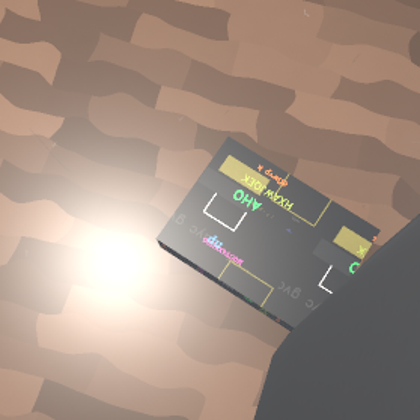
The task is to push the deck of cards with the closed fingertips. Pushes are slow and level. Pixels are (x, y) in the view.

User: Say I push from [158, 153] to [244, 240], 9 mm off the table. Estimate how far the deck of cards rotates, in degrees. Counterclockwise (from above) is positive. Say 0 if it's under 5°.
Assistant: 7
